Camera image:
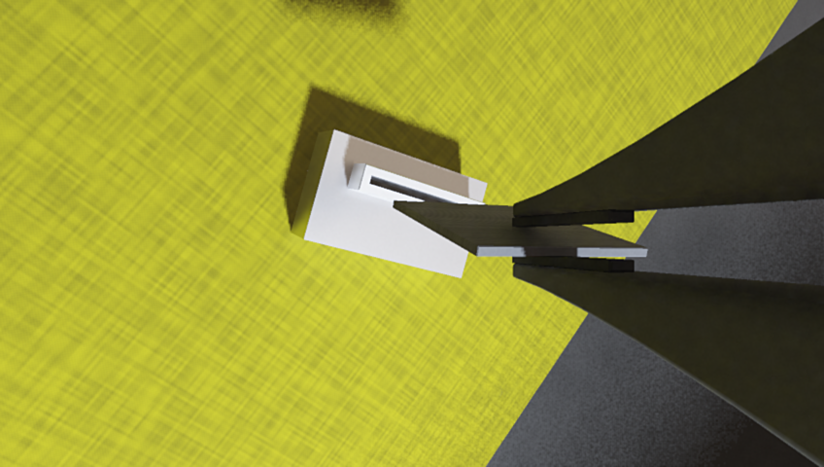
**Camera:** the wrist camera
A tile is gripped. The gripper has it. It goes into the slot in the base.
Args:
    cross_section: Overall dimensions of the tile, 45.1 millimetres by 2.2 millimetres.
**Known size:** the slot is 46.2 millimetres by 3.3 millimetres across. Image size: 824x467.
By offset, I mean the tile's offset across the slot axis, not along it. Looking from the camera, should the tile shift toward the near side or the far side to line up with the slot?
Far side
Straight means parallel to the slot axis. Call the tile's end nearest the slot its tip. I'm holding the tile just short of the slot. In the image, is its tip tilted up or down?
Up
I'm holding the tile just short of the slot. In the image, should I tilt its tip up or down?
Down
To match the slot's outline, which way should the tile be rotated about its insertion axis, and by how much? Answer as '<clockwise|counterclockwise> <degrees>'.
clockwise 13
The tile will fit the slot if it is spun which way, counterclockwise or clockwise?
clockwise
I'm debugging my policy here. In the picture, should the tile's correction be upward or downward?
Upward
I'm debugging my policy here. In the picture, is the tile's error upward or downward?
Downward
